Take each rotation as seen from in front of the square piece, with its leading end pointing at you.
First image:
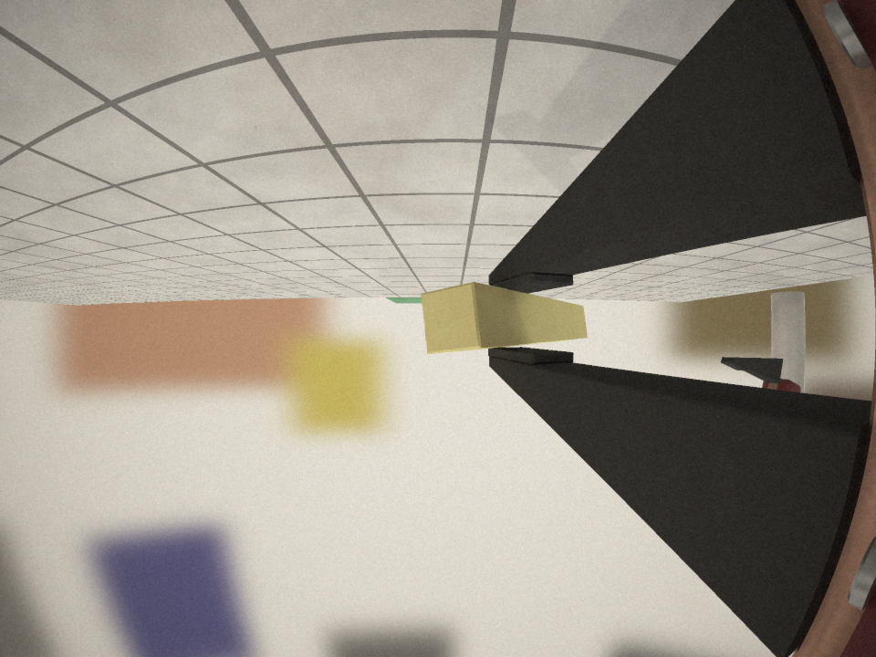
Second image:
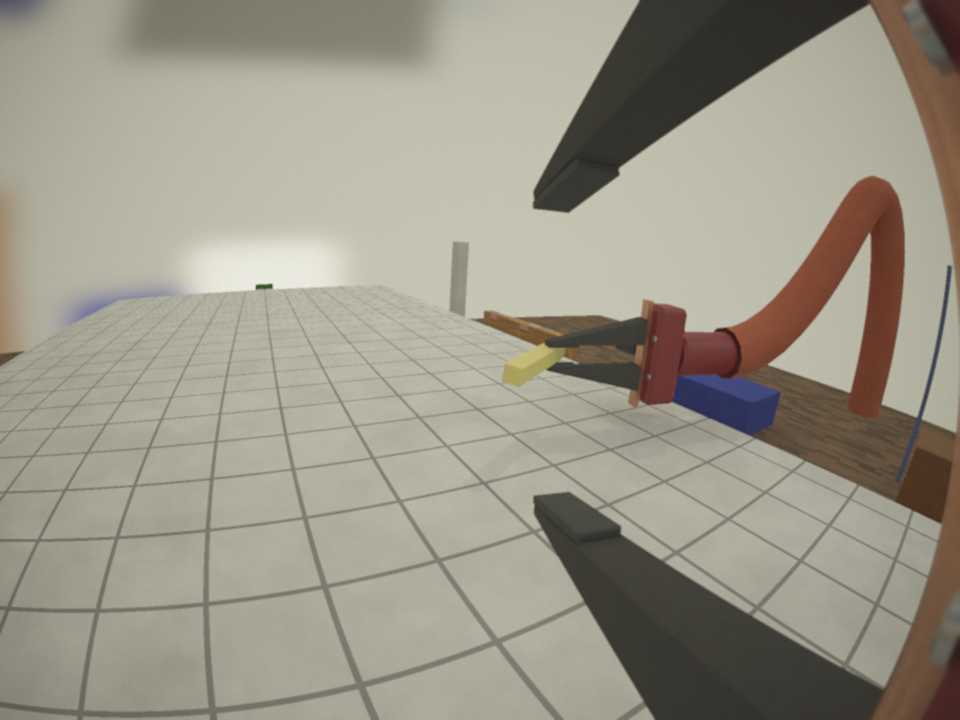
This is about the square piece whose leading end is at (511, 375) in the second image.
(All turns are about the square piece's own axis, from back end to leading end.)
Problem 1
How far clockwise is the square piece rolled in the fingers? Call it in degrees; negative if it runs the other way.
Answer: 7

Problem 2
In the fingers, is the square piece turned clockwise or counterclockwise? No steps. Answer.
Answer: clockwise
